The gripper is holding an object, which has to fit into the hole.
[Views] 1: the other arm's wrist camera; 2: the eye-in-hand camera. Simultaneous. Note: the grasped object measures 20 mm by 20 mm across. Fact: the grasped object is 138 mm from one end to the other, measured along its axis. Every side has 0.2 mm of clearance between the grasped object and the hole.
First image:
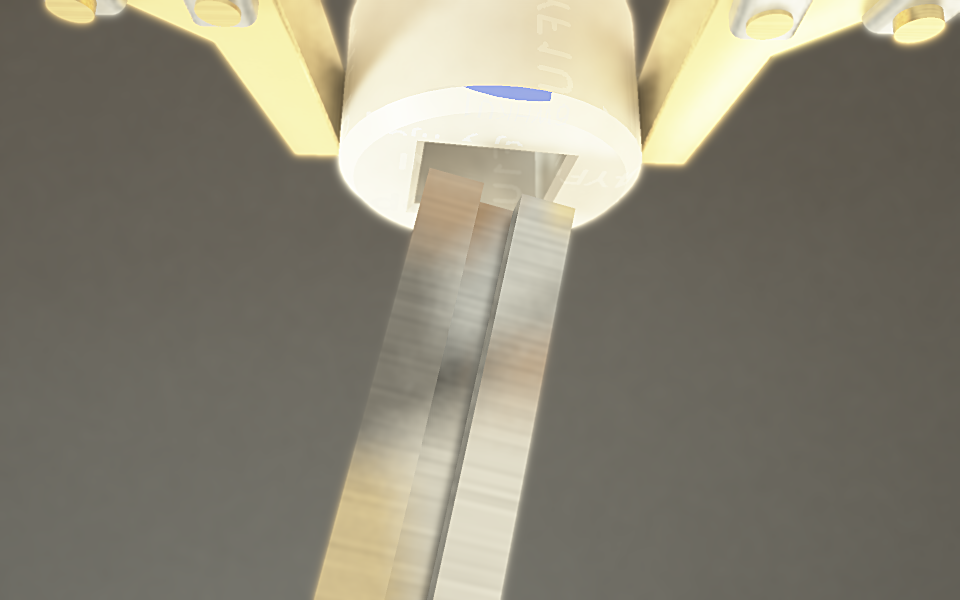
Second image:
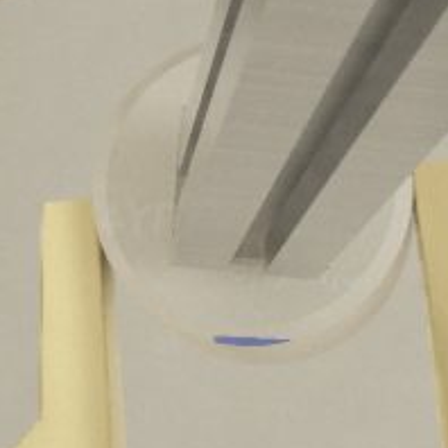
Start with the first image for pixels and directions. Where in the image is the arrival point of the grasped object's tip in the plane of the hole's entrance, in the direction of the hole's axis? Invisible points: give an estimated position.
(489, 174)
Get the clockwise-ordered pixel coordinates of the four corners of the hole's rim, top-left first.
(424, 145), (568, 159), (536, 219), (413, 209)
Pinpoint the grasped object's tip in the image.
(489, 218)
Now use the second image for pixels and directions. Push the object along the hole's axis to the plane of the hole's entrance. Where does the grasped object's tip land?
(254, 211)
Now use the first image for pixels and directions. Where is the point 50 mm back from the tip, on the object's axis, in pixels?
(404, 580)
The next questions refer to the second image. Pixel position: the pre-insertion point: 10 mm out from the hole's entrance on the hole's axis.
(249, 170)
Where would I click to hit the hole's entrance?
(255, 186)
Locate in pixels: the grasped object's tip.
(249, 201)
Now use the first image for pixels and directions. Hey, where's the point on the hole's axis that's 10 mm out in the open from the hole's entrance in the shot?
(485, 246)
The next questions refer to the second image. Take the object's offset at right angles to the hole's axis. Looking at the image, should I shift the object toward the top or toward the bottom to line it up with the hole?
Shift it toward the top of the image.
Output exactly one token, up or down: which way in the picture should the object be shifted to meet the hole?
up
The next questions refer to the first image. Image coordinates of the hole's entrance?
(485, 186)
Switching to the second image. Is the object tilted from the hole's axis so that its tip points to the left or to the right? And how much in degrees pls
Left, 11.5 degrees
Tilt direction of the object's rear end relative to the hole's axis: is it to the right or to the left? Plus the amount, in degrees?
Right, 11.5 degrees
